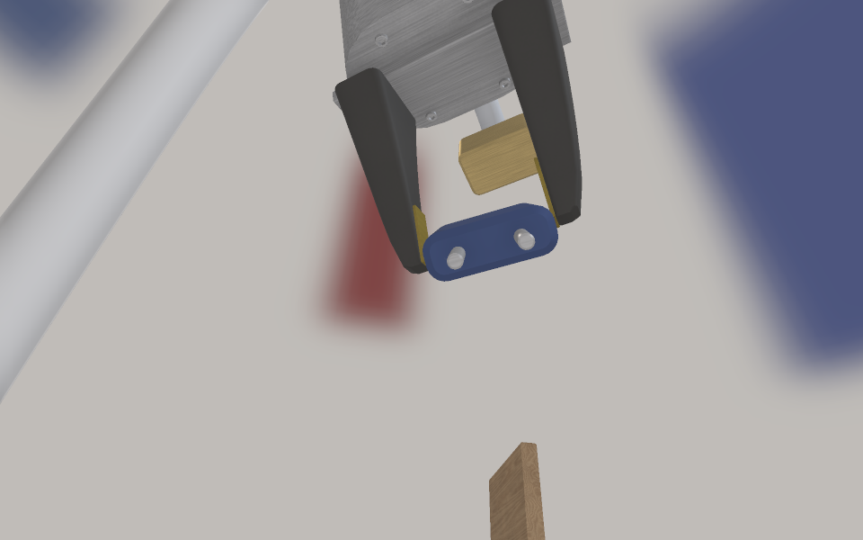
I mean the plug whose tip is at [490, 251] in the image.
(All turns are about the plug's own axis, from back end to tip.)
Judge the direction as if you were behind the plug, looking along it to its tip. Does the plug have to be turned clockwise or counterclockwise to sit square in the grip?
Clockwise
